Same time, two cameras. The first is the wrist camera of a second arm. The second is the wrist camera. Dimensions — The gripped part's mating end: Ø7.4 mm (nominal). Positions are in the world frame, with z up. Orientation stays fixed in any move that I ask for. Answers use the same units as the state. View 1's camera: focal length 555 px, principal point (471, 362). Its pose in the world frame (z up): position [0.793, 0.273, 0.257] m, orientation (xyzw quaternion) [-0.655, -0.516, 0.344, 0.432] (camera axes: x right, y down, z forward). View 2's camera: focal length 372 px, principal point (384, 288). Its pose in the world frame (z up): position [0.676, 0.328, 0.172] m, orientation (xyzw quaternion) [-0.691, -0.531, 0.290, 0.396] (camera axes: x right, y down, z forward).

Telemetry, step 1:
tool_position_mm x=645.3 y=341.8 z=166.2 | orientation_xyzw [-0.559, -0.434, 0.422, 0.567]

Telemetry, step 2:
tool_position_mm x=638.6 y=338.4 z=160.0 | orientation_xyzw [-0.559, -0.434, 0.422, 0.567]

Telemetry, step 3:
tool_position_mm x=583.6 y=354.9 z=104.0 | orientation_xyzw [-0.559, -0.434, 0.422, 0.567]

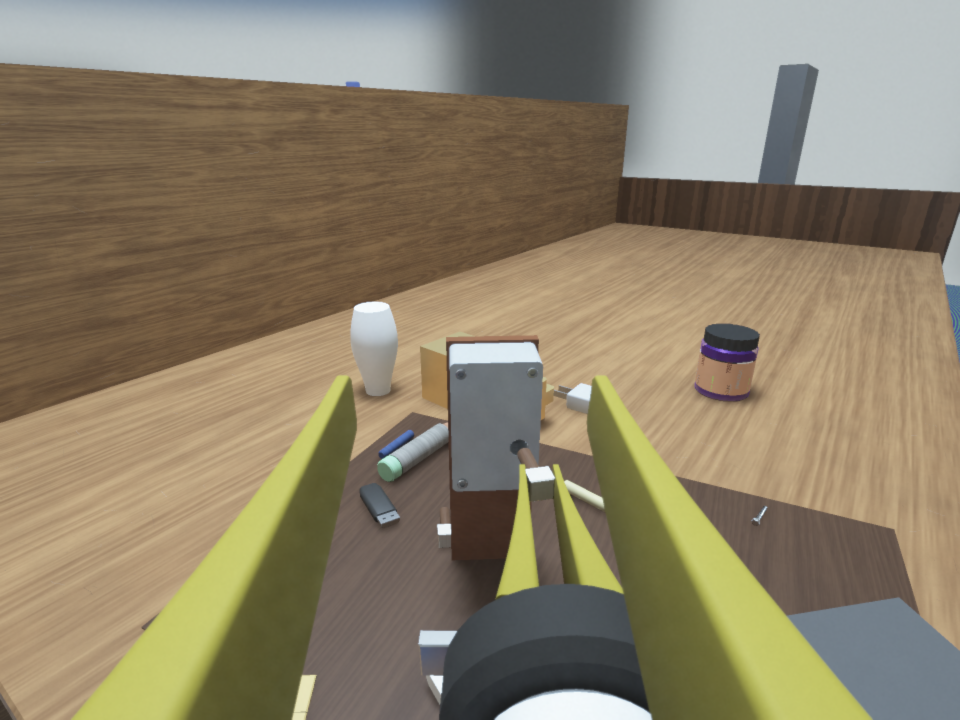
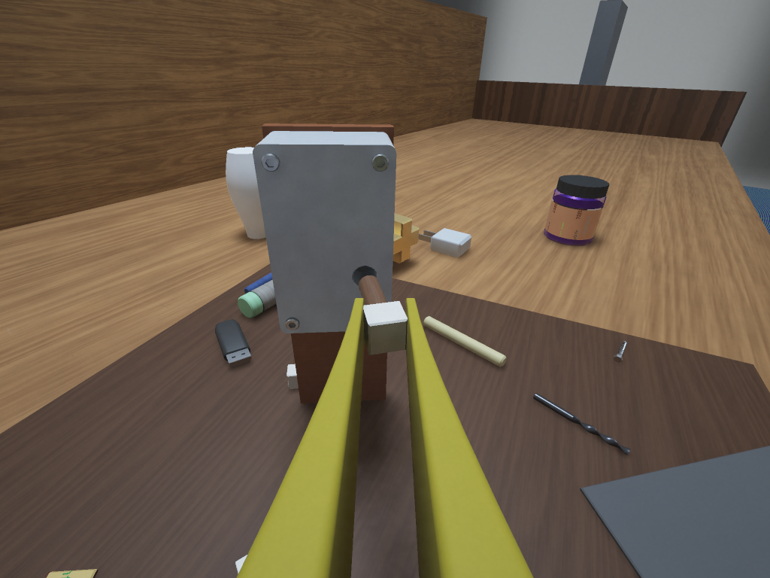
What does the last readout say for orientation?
[-0.559, -0.434, 0.422, 0.567]
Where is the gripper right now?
x=583.6 y=354.9 z=104.0
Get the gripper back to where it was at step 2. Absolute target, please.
x=638.6 y=338.4 z=160.0
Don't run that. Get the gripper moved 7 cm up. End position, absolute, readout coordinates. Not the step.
x=583.6 y=354.9 z=174.0
